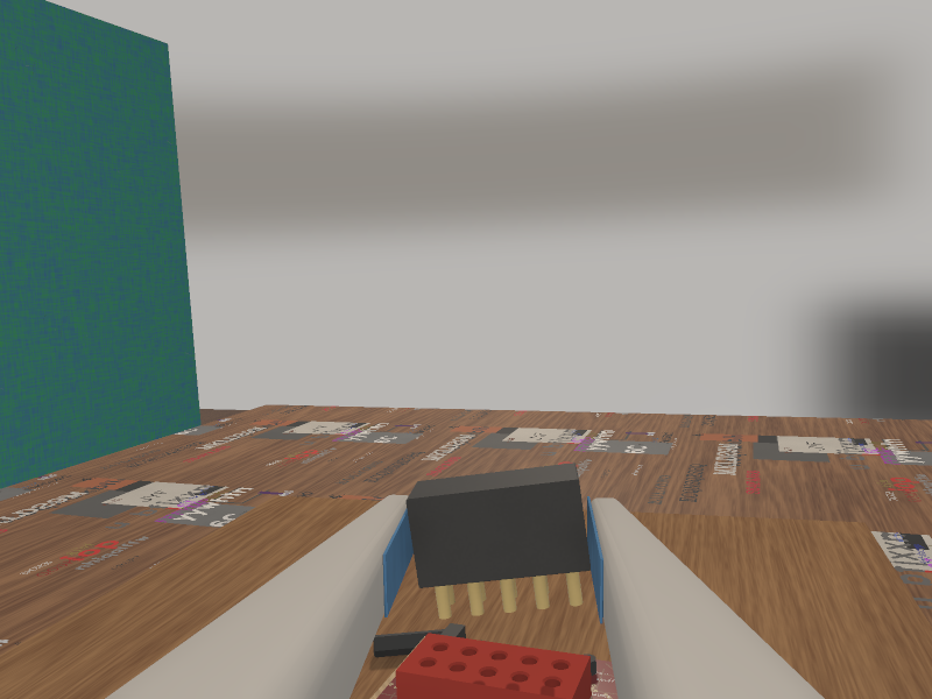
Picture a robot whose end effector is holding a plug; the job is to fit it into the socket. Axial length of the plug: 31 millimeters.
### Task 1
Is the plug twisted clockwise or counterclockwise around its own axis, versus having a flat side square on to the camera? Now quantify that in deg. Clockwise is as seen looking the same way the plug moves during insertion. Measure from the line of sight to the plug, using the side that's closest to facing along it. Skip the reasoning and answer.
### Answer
clockwise, 5.3 degrees
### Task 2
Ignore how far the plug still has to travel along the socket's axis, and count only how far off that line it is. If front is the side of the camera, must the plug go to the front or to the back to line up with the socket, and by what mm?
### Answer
To the front, 2.3 mm.
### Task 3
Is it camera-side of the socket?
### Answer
No.
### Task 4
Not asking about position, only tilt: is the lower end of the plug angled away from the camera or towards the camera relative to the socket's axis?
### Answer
towards
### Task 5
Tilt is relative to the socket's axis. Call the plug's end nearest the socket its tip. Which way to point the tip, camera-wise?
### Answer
Away from the camera.
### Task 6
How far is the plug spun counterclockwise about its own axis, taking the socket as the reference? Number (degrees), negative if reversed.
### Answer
15.9
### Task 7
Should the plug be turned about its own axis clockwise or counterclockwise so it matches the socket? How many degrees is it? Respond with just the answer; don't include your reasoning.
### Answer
clockwise, 15.9 degrees
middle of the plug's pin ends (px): (510, 603)
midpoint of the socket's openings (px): (493, 663)
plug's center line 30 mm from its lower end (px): (494, 485)
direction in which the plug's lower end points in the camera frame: [0.14, 0.99, 0.07]
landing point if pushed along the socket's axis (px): (513, 657)
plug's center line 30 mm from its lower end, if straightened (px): (505, 485)
